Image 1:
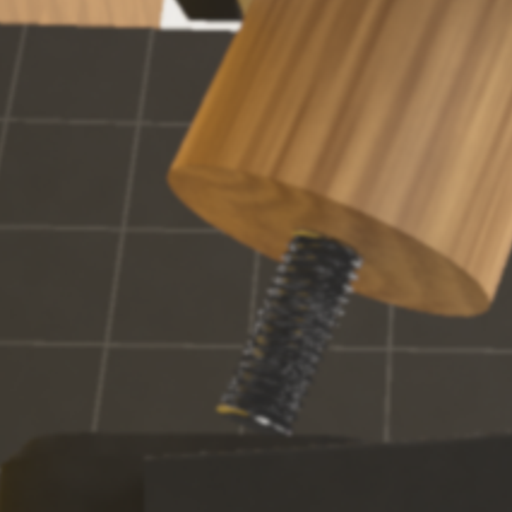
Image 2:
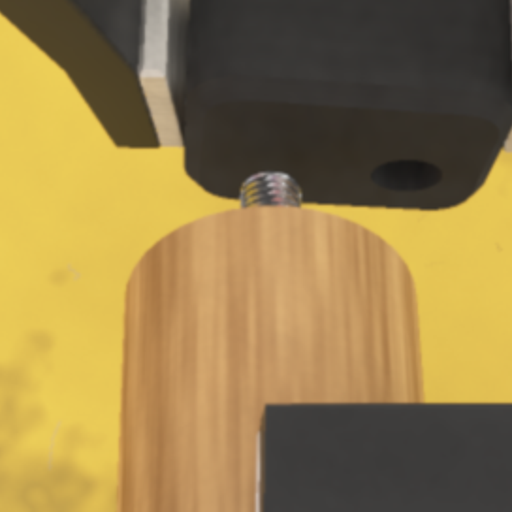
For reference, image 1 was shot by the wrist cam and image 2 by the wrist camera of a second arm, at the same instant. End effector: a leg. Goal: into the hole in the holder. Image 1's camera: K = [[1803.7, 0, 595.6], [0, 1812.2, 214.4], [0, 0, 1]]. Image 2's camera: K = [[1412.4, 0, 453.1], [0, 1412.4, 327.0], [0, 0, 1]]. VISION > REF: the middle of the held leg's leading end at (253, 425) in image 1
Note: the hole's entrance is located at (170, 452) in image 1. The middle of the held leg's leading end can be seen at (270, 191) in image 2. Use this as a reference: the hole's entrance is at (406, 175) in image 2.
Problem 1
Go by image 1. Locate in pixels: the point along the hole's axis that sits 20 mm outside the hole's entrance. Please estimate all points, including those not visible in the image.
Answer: (188, 162)

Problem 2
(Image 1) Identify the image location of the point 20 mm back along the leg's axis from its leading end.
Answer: (354, 184)

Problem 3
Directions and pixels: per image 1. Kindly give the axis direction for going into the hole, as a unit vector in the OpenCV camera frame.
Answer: [0.00, 0.96, -0.29]

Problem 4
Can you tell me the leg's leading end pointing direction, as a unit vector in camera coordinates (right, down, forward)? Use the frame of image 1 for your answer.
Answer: [-0.34, 0.89, -0.29]

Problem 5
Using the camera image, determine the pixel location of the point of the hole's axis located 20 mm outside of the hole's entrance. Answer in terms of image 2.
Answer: (410, 360)

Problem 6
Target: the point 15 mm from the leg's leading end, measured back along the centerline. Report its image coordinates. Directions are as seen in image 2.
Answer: (272, 308)

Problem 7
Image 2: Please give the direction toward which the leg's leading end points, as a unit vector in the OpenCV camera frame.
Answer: [-0.09, -0.77, 0.63]

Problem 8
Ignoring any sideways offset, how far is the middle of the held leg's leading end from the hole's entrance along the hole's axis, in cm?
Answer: 0.43 cm

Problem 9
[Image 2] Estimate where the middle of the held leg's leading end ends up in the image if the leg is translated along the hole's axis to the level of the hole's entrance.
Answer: (271, 151)

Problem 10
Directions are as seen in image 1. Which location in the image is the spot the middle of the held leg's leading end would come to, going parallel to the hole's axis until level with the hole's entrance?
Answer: (250, 484)

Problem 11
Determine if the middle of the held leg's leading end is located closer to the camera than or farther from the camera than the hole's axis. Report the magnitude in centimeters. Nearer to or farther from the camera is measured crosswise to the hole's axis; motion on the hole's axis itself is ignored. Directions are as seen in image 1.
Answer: 1.35 cm farther

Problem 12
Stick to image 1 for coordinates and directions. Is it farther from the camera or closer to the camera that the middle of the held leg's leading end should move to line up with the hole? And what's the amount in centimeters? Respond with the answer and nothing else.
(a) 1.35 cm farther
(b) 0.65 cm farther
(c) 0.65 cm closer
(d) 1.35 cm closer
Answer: d

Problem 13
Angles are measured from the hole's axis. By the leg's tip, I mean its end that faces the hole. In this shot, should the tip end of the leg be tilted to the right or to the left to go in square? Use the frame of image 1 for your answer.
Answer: It should be tilted to the right.

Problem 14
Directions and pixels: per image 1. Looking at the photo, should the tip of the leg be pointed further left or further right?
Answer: It should be pointed further right.

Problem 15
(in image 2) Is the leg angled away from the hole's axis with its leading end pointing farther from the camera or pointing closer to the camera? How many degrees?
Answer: 20 degrees farther

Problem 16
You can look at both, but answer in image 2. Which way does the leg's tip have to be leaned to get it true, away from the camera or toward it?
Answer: Toward
